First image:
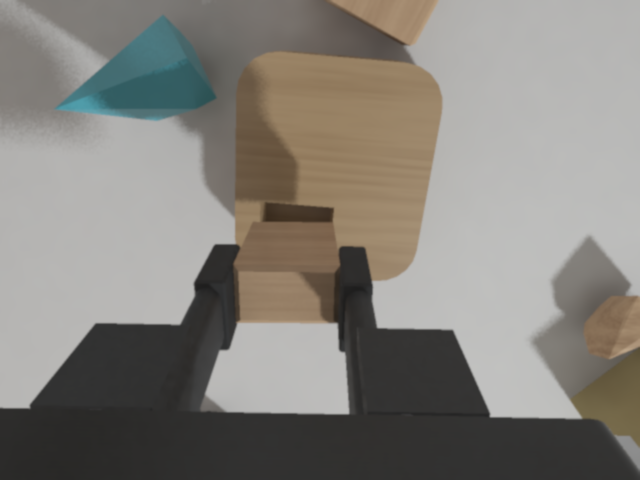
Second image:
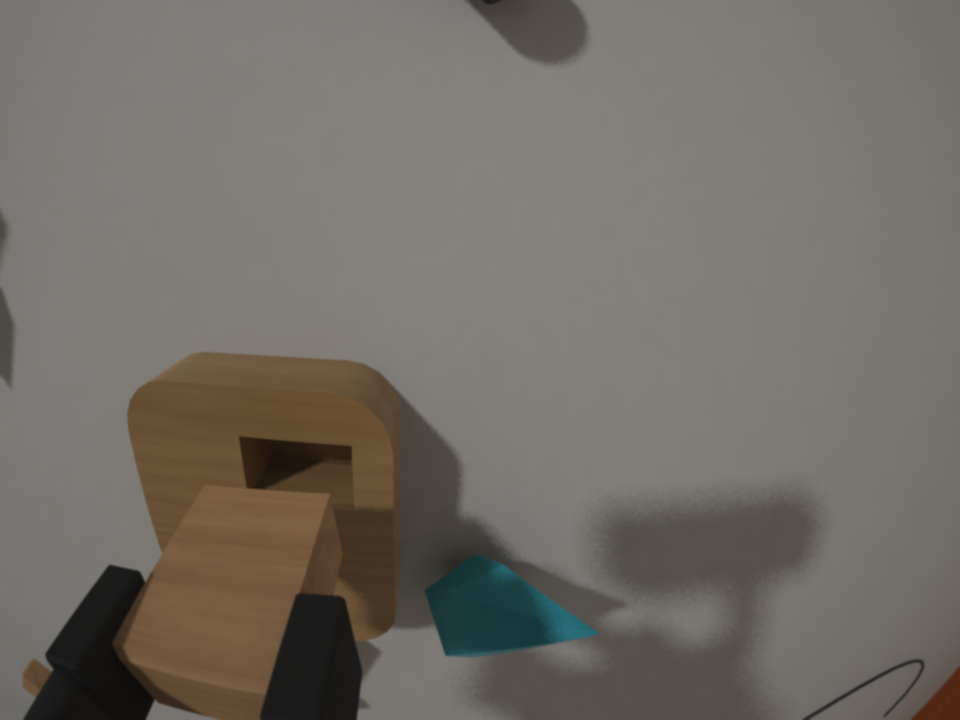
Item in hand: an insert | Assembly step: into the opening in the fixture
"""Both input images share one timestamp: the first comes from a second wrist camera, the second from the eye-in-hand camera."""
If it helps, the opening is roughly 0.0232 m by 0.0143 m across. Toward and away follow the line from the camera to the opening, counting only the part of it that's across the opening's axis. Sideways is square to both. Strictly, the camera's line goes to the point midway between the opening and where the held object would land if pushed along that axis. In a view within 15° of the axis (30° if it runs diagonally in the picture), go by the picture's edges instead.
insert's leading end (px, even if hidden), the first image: (293, 244)
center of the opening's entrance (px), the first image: (296, 225)
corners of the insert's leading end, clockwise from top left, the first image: (257, 224), (328, 225), (327, 263), (258, 262)
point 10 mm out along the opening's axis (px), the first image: (294, 238)
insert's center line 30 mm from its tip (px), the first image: (288, 285)
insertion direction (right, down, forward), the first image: [0.01, -0.40, 0.92]
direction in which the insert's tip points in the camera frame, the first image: [-0.02, -0.31, 0.95]
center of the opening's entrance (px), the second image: (296, 473)
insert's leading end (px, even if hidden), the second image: (275, 516)
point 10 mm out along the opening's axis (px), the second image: (282, 501)
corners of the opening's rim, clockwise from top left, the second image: (238, 436), (351, 445), (354, 507), (248, 496)
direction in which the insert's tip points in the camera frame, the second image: [-0.05, -0.40, 0.92]
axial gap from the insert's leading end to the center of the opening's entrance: 15 mm
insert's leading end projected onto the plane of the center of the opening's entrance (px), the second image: (296, 473)
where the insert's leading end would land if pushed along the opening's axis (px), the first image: (296, 225)

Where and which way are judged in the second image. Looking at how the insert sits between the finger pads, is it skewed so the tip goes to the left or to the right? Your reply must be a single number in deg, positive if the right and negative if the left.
+1.3

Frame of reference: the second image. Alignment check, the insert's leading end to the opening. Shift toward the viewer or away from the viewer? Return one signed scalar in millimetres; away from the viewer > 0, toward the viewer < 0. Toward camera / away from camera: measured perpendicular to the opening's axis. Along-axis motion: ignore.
0

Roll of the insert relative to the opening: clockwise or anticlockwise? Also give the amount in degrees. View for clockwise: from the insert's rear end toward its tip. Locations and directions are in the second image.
anticlockwise, 3.7°

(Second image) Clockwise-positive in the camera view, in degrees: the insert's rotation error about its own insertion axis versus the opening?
-3.7°

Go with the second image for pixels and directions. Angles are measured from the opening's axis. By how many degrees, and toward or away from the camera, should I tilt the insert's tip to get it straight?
5.5 degrees, away from the camera.

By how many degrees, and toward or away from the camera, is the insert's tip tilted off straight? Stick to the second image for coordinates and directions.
5.5 degrees, toward the camera.

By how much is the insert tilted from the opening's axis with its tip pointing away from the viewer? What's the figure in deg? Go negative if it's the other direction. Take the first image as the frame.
+5.7

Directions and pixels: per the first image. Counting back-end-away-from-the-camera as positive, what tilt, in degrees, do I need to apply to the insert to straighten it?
5.7 degrees
